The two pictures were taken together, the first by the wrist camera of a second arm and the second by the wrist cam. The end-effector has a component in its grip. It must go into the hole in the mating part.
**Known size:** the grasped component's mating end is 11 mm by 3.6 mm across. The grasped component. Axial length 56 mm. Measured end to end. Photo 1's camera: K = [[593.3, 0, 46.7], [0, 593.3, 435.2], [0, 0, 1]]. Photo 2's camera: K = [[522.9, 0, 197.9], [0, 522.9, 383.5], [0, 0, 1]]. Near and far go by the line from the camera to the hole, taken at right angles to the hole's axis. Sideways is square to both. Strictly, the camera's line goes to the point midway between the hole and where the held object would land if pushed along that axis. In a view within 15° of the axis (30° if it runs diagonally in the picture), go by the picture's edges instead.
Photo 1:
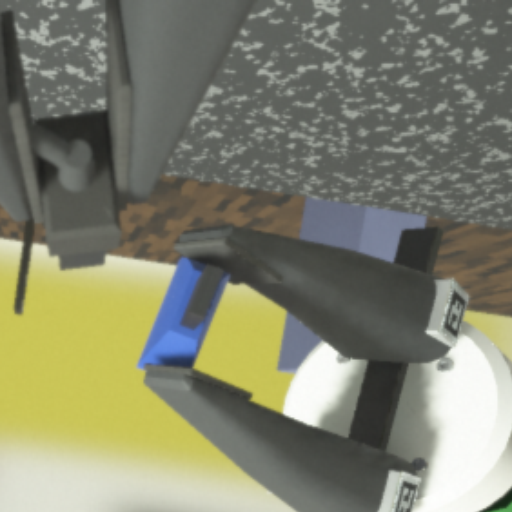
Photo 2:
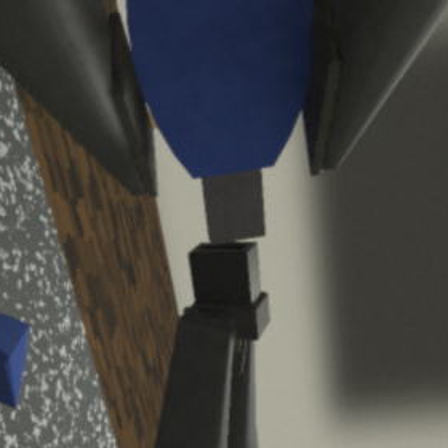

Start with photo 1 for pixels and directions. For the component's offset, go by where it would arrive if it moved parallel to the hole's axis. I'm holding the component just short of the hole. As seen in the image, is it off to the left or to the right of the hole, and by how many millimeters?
To the right, 28 mm

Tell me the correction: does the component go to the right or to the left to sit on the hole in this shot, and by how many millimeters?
To the left, 28 millimeters

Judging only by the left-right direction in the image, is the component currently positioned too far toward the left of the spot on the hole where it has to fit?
No
